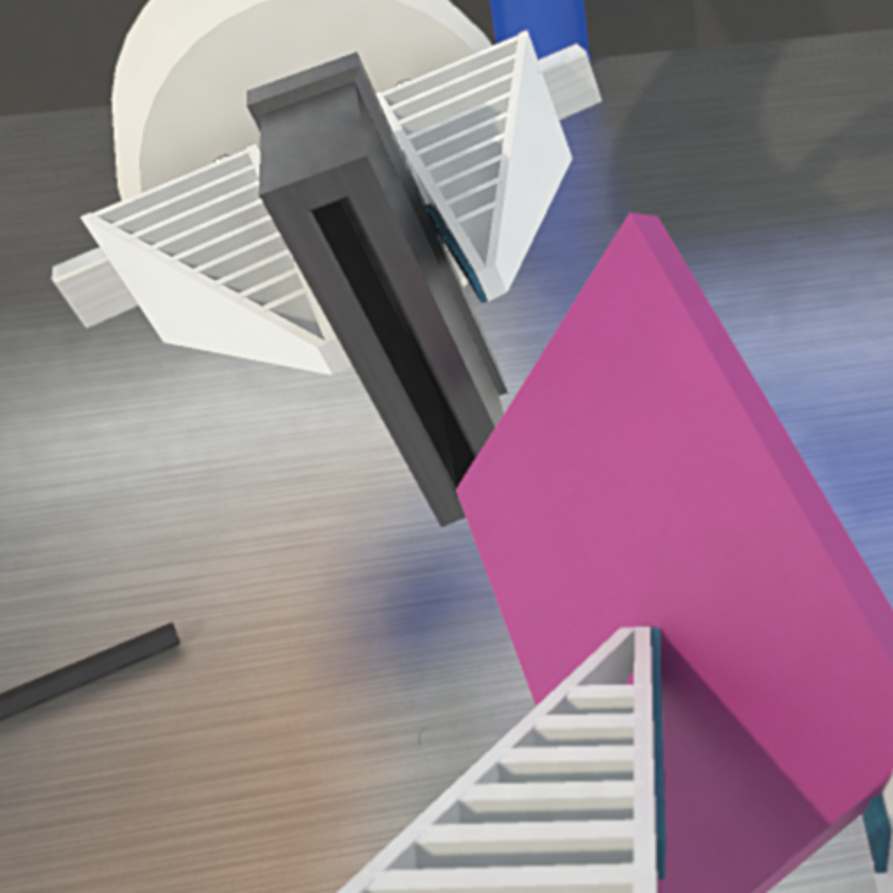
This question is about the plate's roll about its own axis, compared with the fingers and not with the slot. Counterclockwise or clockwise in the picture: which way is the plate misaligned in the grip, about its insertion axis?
clockwise
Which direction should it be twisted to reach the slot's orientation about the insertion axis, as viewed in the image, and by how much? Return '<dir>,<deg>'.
counterclockwise,40
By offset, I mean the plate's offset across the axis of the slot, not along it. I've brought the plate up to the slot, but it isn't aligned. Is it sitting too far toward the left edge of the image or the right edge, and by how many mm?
The right edge, 17.6 mm
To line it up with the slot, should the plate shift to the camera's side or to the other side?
the other side
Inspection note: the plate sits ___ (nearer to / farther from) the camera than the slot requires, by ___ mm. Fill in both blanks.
Nearer to, 6.0 mm
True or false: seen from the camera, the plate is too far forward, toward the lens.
True
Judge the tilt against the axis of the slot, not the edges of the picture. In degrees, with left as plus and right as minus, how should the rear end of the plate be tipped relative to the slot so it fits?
+6°
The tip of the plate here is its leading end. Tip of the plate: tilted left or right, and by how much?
Left by 6°
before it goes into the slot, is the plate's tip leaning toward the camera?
yes
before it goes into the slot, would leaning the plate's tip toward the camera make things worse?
yes
